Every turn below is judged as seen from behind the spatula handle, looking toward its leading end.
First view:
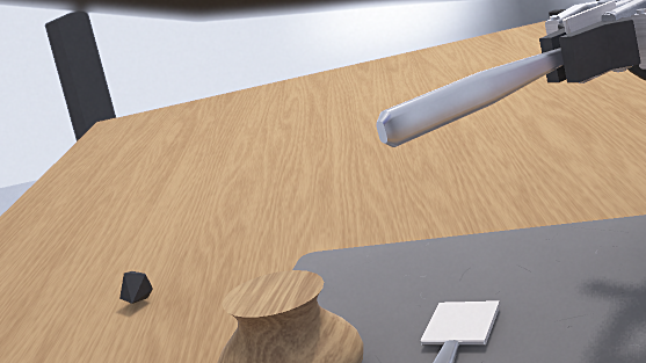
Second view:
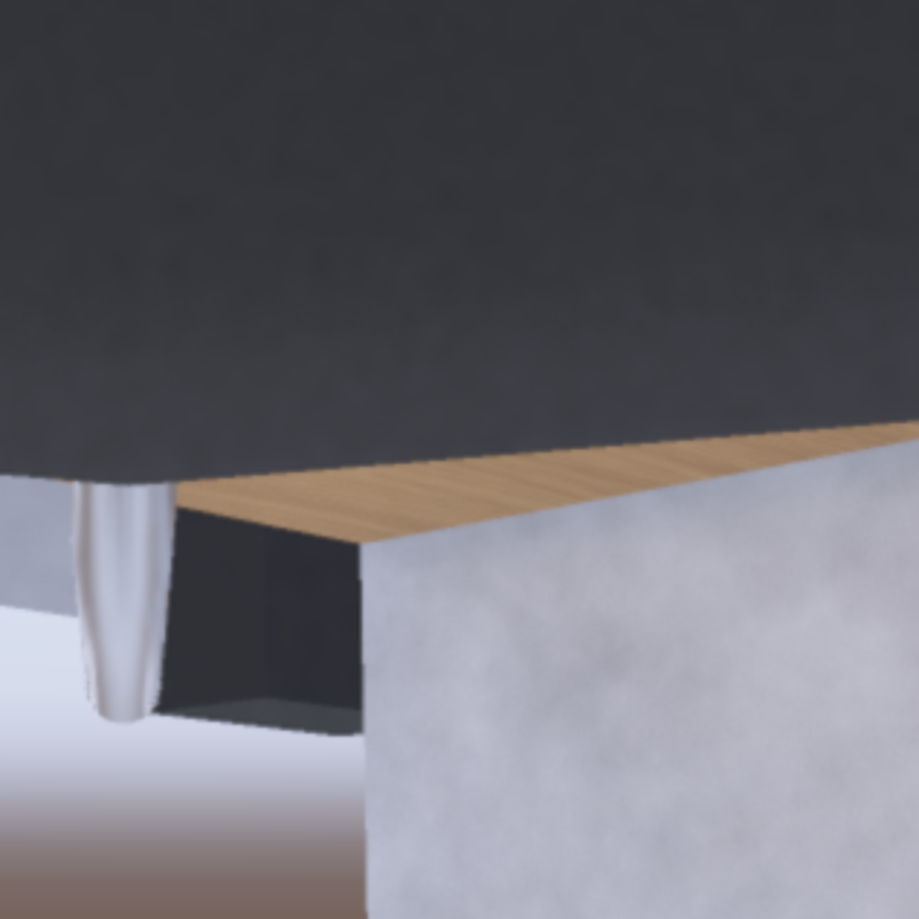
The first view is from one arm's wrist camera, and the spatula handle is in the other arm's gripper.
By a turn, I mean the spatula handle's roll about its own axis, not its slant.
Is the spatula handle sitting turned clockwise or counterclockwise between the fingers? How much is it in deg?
Clockwise, 5°

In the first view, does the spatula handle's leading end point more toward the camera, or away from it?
Toward
